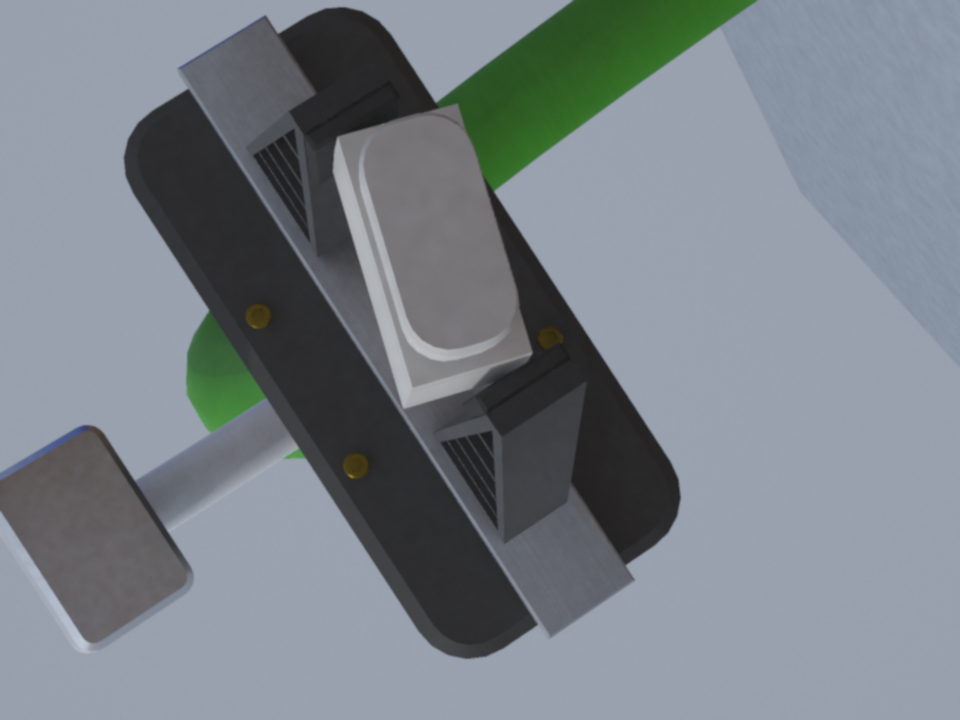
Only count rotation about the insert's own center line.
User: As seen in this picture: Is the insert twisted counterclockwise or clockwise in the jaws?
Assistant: clockwise

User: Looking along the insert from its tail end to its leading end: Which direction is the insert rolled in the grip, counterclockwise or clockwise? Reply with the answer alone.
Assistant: counterclockwise

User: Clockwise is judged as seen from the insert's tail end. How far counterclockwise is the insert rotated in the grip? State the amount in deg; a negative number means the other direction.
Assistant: 17

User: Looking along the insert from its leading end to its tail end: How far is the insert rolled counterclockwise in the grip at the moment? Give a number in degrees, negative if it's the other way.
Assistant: -17
